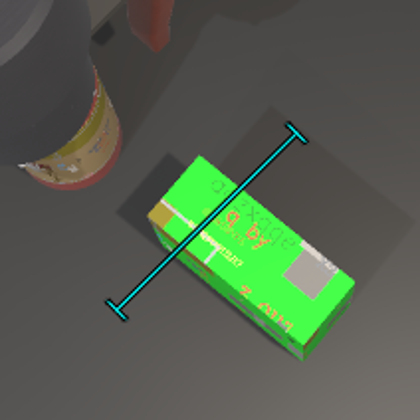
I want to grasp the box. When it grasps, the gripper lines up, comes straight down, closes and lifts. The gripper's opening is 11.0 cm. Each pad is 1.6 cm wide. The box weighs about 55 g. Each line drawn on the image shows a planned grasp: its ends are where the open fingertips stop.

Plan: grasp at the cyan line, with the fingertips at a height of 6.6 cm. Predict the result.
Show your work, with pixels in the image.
Open fingertips: [116, 310] and [296, 133]
Way in: clear.
The fingers overlap it by 0.7 cm from their tips.
Width at the pads: 3.5 cm
Once gripped, the pads press on it about 5° from head-on.
Weight: about 55 g
Center of mass: [253, 262], 2.3 cm horizontally from the middle of where it's gripped
The pads can hold that.
Answer: It's held firmly, and lifts cleanly.
